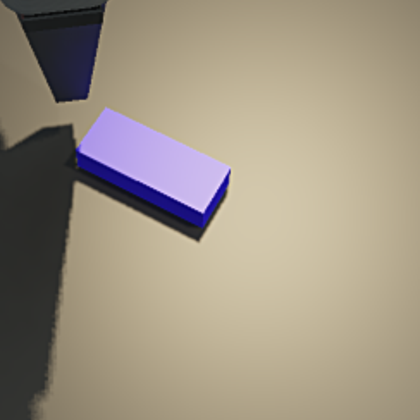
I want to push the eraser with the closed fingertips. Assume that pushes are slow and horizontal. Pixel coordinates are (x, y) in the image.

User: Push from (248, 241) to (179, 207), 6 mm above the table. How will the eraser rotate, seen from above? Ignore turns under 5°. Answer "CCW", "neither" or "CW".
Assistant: CW
